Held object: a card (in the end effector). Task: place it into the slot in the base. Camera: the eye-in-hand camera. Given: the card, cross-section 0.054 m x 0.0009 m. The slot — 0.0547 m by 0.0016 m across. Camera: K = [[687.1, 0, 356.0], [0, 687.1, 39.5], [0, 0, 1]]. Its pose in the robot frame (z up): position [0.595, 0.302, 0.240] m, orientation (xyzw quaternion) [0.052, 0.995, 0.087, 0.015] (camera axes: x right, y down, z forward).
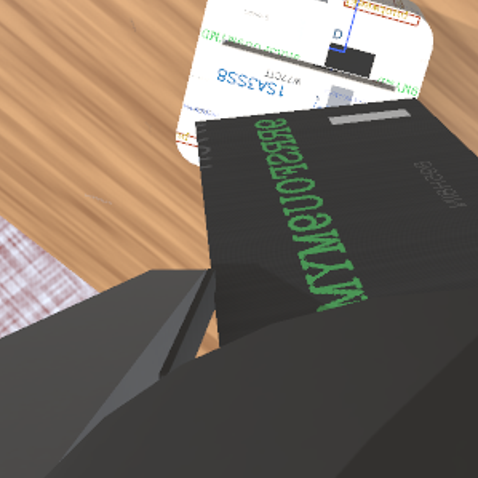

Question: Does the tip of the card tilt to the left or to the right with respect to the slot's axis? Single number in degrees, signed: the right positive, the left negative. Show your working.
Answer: Tip at (309, 110)
50 mm back along its center line: (365, 208)
If it were straight, that would be at (283, 191)
The difference has a component of 81.1 px to the right
At about 5.83 px/mm, that's 81.1 / 5.83 = 13.9 mm
Its rear end leans asin(13.9 / 50) = 16° that way, so its tip points to the left
=> -16
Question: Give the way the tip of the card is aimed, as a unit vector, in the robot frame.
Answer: [0.27, -0.11, -0.96]
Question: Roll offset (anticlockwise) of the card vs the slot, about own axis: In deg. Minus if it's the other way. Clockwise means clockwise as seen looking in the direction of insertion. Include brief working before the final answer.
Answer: Across its tip, its midline runs from (201, 122) to (410, 99)
Matched to the slot, that would run from (203, 91) to (405, 127)
So it's rolled about 17° anticlockwise
=> 17
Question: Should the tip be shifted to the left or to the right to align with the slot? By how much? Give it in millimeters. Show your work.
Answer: Tip at (309, 110), slot at (308, 65)
Gap along the axis ≈ 44.9 mm
Pushed straight in, it lands at (322, 70)
Its miss has a component of 13.4 px to the right
Scale that way ≈ 3.27 px/mm
Offset = 13.4 / 3.27 = 4.1 mm
=> left, 4.1 mm
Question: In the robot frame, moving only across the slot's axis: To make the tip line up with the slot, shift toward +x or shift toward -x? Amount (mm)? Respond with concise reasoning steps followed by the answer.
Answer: Move to the right ≈ -4.1 mm, along [-0.99, 0.11, 0.00]
Move toward the bottom of the picture ≈ -1.4 mm, along [0.11, 0.99, 0.00]
x: -4.1 × -0.99 + -1.4 × 0.11 = 3.9 mm
=> +x, 3.9 mm
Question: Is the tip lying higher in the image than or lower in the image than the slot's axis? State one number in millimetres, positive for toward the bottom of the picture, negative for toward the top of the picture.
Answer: 1.4
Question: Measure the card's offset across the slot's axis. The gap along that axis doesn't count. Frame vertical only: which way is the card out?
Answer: Toward the bottom
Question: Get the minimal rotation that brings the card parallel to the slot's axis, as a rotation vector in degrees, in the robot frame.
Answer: [6, 16, 0]
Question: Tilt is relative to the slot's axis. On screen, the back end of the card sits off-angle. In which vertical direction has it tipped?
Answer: Down
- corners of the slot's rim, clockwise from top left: (225, 39), (393, 86), (392, 91), (223, 44)
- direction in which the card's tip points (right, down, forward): [-0.26, -0.25, 0.93]
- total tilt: 17°
